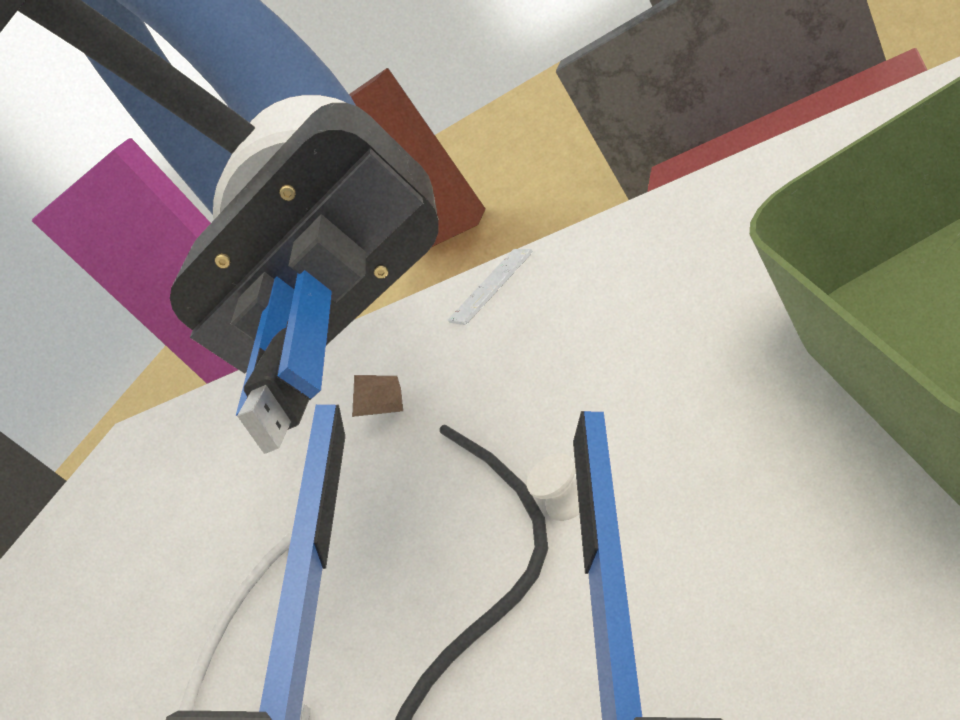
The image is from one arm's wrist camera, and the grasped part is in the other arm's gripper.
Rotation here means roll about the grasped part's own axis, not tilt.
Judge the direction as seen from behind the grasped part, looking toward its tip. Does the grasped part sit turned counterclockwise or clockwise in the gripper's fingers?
Counterclockwise
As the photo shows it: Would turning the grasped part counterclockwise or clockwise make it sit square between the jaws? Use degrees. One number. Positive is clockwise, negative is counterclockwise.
-19
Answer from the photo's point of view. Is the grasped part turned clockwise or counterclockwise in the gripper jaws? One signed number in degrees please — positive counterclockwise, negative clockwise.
-19
